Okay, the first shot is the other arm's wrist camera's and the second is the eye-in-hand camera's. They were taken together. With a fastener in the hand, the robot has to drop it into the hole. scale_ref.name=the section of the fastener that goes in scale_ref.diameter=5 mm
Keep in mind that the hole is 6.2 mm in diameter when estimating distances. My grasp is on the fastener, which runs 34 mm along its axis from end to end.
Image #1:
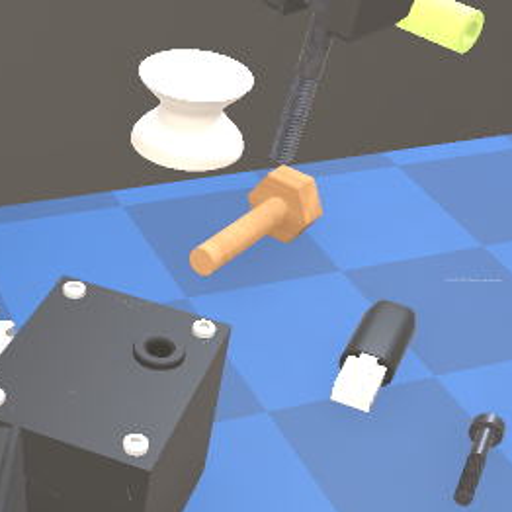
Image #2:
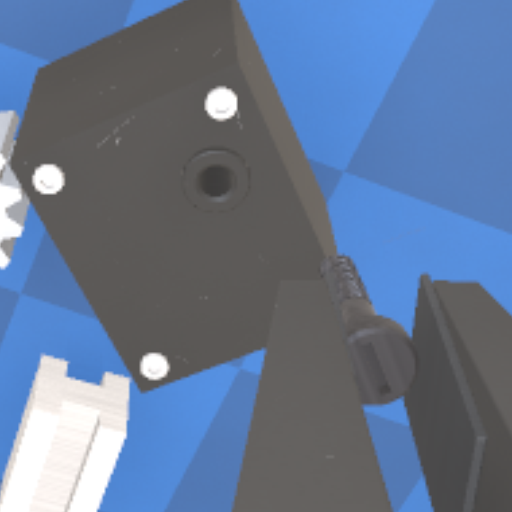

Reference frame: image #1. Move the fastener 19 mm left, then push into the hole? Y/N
No. Tilt the fastener's tail end 7° left and 9° toward the camera, pivoting on its leading end. Then make that move, and guide it straight in.
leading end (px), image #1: (279, 160)
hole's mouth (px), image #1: (159, 347)
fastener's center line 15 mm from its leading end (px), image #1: (303, 86)
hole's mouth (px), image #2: (216, 183)
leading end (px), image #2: (337, 270)
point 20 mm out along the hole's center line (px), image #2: (219, 235)
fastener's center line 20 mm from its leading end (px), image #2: (358, 323)
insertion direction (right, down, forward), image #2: [0.06, -0.53, 0.84]
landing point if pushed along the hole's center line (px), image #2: (304, 124)
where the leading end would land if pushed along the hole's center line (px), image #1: (238, 360)
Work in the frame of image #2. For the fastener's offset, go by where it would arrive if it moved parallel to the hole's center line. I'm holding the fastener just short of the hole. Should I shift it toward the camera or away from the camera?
I should shift it away from the camera.
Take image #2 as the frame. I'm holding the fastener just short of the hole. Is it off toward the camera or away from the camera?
It's off toward the camera.
